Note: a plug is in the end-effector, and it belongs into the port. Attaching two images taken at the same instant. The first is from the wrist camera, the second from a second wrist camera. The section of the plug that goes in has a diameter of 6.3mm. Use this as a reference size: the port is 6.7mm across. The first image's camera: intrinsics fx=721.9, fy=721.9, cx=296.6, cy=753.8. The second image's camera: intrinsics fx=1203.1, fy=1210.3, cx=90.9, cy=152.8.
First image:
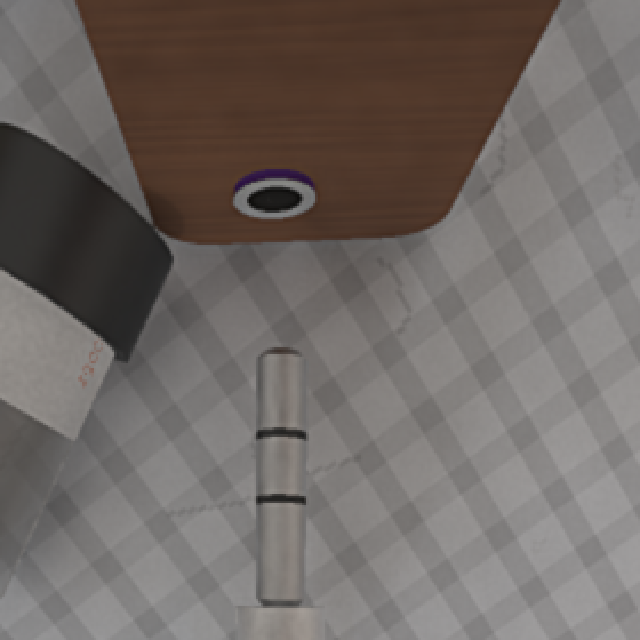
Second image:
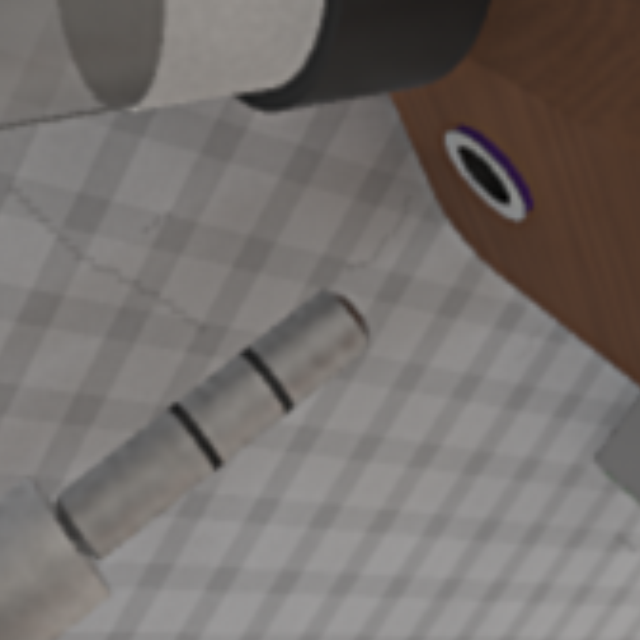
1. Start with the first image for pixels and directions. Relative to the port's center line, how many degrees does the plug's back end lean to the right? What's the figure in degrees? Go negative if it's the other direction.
-3.3
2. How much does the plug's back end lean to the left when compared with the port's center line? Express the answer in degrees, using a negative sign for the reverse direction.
3.3
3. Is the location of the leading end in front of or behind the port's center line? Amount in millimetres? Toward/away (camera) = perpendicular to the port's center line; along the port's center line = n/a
3.0 mm in front
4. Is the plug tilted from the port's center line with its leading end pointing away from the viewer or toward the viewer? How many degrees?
2.6° away
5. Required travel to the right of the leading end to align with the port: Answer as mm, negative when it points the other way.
0.0
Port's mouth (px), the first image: (274, 199)
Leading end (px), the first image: (281, 353)
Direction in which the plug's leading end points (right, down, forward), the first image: [0.01, -0.97, -0.22]
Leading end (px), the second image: (352, 313)
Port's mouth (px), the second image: (484, 175)
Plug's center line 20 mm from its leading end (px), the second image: (167, 458)
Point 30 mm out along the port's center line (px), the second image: (216, 386)
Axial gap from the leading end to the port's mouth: 17.1 mm
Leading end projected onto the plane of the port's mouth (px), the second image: (507, 190)
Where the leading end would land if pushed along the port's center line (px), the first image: (274, 187)
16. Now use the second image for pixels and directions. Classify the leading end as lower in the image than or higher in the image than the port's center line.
Lower
